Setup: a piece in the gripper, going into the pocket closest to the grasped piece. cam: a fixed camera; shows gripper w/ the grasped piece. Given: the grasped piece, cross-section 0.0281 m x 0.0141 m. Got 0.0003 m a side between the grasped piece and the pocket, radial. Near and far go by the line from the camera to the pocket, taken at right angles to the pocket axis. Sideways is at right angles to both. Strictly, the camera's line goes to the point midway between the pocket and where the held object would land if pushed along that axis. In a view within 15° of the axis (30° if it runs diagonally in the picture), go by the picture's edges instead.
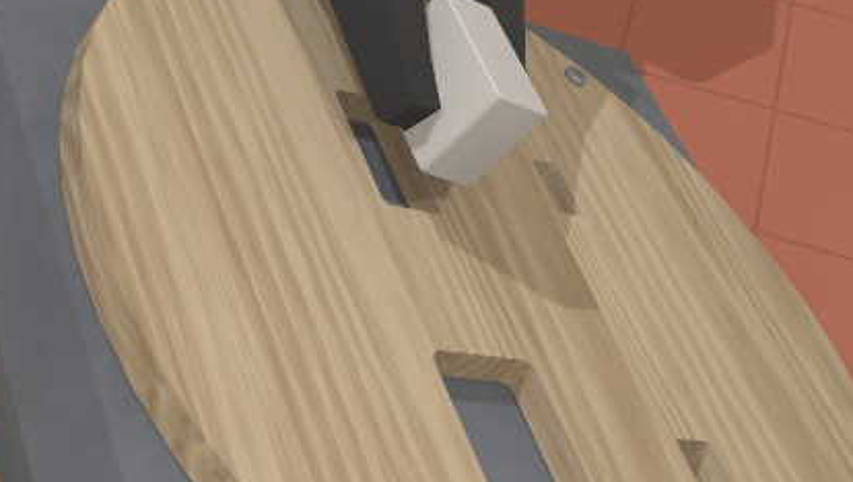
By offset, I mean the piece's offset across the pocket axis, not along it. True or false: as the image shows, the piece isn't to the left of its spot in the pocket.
True
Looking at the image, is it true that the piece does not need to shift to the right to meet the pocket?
Yes
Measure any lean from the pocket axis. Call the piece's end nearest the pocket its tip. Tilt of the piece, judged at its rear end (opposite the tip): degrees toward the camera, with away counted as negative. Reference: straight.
-4°
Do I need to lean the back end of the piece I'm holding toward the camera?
Yes.
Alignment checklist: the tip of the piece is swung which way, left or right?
left
